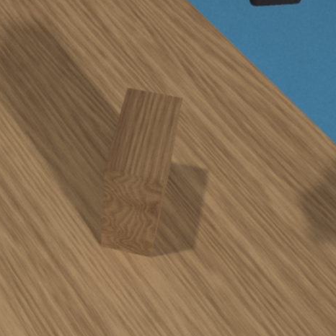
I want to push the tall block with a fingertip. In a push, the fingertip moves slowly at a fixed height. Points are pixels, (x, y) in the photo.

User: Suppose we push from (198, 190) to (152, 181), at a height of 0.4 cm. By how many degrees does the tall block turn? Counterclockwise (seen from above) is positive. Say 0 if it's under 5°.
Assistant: 19
